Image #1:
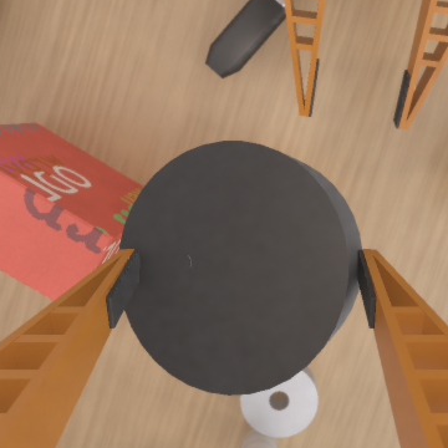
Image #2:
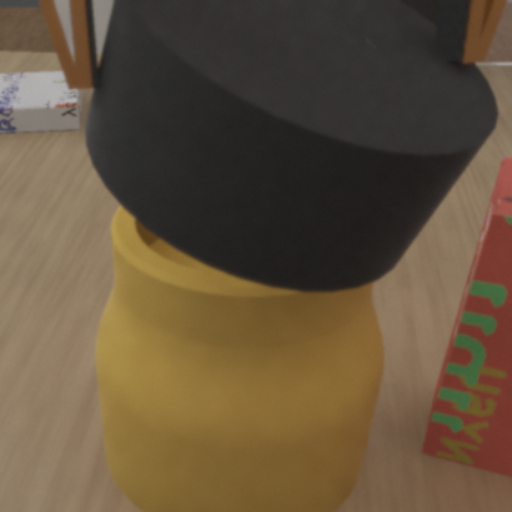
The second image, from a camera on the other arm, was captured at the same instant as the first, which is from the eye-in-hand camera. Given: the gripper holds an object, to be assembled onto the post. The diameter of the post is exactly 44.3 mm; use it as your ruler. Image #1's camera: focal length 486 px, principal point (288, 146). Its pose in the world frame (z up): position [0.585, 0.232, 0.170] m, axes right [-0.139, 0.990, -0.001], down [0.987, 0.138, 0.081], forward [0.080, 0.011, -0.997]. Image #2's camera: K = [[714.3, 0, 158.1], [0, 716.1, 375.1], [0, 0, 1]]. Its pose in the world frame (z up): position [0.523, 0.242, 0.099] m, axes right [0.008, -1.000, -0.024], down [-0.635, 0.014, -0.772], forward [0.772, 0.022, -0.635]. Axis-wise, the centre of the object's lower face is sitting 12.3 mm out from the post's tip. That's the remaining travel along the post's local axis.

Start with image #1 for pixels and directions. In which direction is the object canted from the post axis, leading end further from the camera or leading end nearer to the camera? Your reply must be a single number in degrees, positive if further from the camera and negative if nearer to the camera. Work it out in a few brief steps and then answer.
Leading end at (260, 255)
20 mm back along its center line: (226, 262)
If it were straight, that would be at (254, 286)
The difference has a component of 16.4 px nearer to the camera
At about 4.91 px/mm, that's 16.4 / 4.91 = 3.3 mm
Its rear end leans asin(3.3 / 20) = 9° that way, so its leading end points further from the camera
Final answer: 9
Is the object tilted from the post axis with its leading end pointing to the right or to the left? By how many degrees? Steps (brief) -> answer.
Leading end at (260, 255)
20 mm back along its center line: (226, 262)
If it were straight, that would be at (254, 286)
The difference has a component of 31.4 px to the left
At about 5.04 px/mm, that's 31.4 / 5.04 = 6.2 mm
Its rear end leans asin(6.2 / 20) = 18° that way, so its leading end points to the right
Final answer: right, 18 degrees
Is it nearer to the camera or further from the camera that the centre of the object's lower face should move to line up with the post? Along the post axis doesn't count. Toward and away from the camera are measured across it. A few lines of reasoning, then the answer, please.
Image #1: leading end at (260, 255), post at (256, 275)
Image #2: leading end at (252, 169), post at (244, 218)
Let g be the gap along the axis, d the offset away from image #1's camera, and s the offset to the right in image #1
s ≈ -0.1 mm
In image #1 it looks -4.5 mm out along the axis: 0.34 g + 0.94 d = -4.5
In image #2 it looks 6.8 mm out along the axis: 0.89 g + 0.45 d - 0.03 s = 6.8
Solving: g = 12.3 mm, d = -9.2 mm
Final answer: further
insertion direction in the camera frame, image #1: [0.00, -0.08, 1.00]
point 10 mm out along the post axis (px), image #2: (247, 159)
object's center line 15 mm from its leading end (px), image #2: (295, 73)
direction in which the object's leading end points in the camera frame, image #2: [-0.28, 0.61, 0.74]
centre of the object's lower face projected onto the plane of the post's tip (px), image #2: (247, 245)
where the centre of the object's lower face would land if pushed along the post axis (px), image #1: (262, 241)
